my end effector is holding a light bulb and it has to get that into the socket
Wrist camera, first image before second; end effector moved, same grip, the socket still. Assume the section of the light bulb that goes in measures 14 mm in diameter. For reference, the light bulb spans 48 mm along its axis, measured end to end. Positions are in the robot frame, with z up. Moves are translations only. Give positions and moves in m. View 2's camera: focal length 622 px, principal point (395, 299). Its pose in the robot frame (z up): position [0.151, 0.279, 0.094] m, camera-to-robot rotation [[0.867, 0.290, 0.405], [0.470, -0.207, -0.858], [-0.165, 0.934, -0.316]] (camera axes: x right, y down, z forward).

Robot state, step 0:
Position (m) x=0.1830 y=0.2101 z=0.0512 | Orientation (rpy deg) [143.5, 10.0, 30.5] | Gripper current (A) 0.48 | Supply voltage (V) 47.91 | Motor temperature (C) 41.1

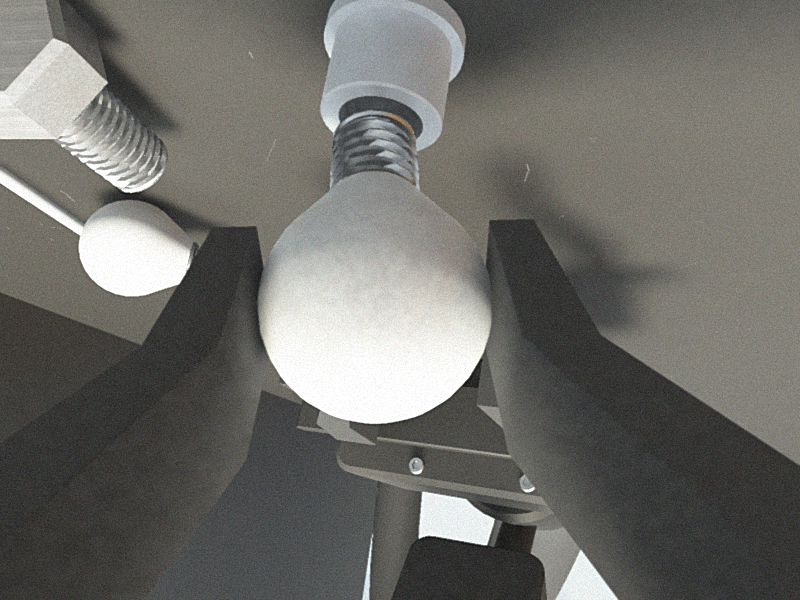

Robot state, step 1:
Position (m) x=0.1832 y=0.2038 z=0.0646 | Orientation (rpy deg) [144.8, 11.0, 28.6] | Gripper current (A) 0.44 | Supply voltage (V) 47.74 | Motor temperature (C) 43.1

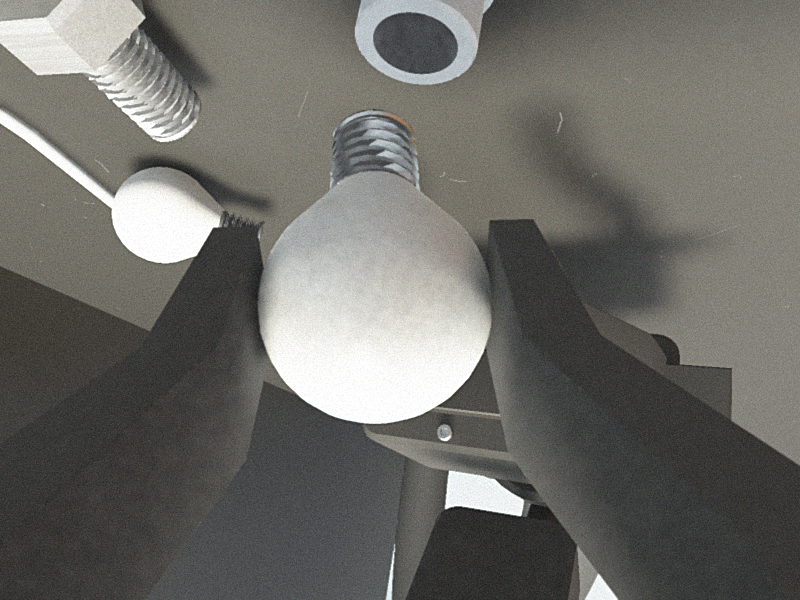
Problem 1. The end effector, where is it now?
x=0.1832 y=0.2038 z=0.0646

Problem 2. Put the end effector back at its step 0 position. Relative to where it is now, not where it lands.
x=-0.0002 y=0.0063 z=-0.0134
